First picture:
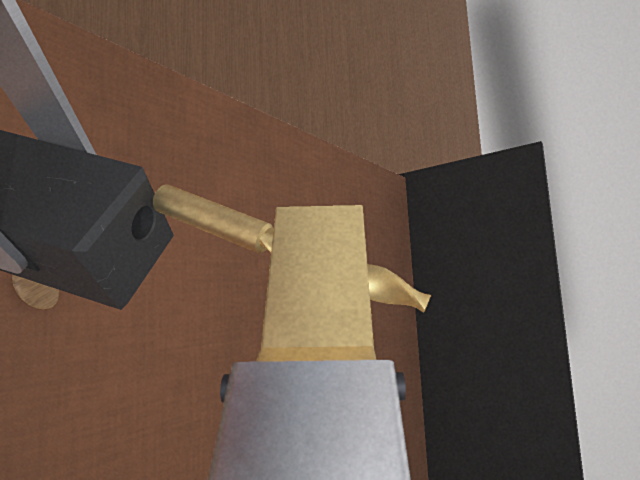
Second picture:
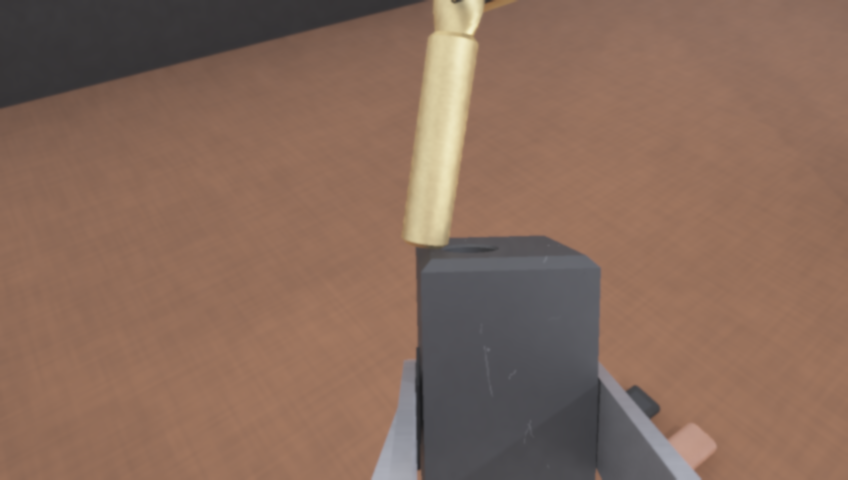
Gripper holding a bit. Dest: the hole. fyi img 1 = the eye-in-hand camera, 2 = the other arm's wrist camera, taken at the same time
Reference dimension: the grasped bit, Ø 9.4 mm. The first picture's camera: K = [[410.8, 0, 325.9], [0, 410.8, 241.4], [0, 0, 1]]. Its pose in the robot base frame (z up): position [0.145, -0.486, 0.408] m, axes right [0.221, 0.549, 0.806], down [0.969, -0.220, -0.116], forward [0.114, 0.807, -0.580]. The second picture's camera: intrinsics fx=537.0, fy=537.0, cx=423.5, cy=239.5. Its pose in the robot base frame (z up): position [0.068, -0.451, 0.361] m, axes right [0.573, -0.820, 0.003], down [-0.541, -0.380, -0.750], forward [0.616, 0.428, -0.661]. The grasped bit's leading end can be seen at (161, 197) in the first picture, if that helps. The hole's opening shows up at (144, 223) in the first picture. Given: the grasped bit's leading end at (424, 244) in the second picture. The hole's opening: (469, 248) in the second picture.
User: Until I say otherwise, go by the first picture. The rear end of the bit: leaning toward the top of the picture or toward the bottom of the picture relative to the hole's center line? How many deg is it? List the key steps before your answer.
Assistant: Leading end at (161, 197)
50 mm back along its center line: (296, 251)
If it were straight, that would be at (308, 237)
The difference has a component of 17.1 px toward the bottom of the picture
At about 3.39 px/mm, that's 17.1 / 3.39 = 5.0 mm
Its rear end leans asin(5.0 / 50) = 6° that way, so its leading end points toward the top of the picture
Answer: 6° down
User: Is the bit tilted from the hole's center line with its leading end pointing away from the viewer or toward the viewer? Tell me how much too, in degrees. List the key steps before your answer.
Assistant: If it were straight, the bit would be seen about 58° from end-on
It's seen about 51° from end-on
Its rear end leans 58 - 51 = 7° toward the viewer, so its leading end points away from the viewer
Answer: 7° away
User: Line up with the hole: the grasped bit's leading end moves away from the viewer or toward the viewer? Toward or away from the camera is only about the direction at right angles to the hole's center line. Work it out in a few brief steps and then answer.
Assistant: The first picture: leading end at (161, 197), hole at (144, 223)
The second picture: leading end at (424, 244), hole at (469, 248)
Let g be the gap along the axis, d the offset away from the first picture's camera, and s the offset downward in the first picture
s ≈ -9.4 mm
In the first picture it looks 2.6 mm out along the axis: 0.84 g + 0.54 d + 0.02 s = 2.6
In the second picture it looks -9.1 mm across the axis (right is positive): -0.64 d + 0.77 s = -9.1
Solving: g = 1.4 mm, d = 2.9 mm
Answer: Toward
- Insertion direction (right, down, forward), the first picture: [-0.95, -0.26, 0.16]
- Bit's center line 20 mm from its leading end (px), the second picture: (438, 143)
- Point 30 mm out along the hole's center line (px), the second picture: (468, 98)
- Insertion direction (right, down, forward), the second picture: [0.02, 0.99, 0.13]
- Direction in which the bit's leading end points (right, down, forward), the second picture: [-0.14, 0.97, 0.18]
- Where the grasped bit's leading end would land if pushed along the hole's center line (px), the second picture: (424, 251)
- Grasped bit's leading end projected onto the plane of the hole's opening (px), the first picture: (157, 196)
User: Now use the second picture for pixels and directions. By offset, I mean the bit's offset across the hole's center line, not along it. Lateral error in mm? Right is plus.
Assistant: -9.2 mm
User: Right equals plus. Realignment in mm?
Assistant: 9.2 mm
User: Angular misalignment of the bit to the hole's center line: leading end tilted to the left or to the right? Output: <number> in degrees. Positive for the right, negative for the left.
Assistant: -9
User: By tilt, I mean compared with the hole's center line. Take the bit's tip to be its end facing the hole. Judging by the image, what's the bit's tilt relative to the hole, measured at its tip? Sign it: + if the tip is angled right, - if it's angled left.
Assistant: -9°
